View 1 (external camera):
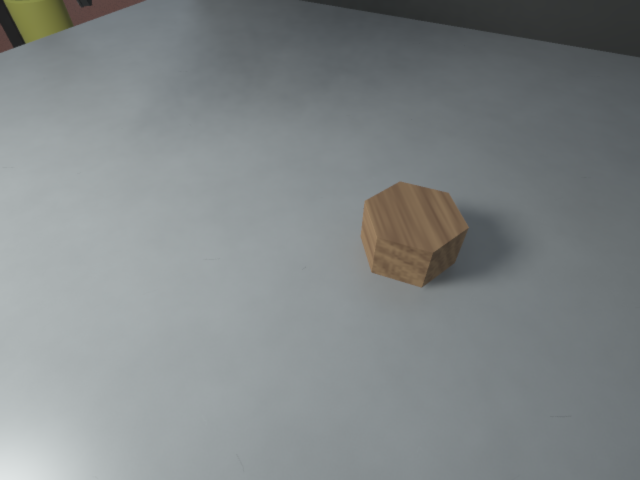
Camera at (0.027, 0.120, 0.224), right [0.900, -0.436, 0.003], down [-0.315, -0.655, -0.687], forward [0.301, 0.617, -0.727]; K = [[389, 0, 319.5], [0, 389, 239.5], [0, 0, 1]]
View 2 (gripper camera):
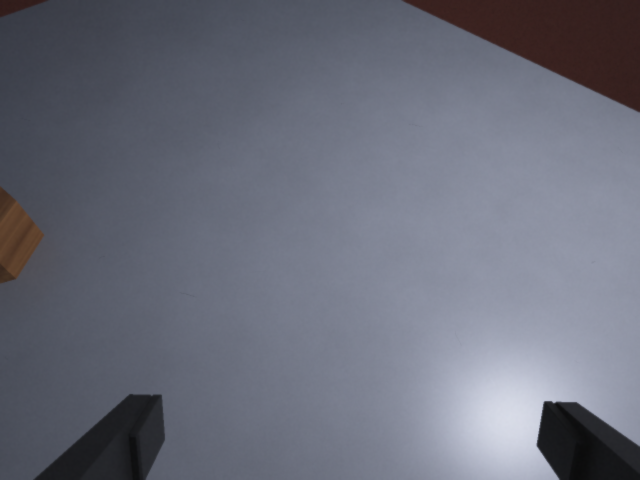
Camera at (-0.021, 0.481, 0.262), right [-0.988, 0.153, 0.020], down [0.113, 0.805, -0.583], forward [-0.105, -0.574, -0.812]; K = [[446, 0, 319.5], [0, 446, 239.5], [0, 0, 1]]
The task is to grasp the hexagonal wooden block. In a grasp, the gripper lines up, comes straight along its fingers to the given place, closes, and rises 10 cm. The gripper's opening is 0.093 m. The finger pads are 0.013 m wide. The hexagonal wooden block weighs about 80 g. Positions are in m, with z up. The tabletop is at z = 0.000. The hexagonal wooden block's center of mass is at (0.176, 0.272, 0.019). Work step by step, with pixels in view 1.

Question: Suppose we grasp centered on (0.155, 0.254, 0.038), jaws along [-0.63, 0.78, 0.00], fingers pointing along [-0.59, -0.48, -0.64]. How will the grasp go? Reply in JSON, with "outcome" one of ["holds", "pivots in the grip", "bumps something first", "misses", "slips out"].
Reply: Open fingertips: (340, 219) and (477, 262)
Their height above the table: 0.038 m
Way in: clear.
The fingers overlap it by 0.008 m from their tips.
They meet a corner or a slope.
That's too steep for friction to hold.
Answer: {"outcome": "slips out"}
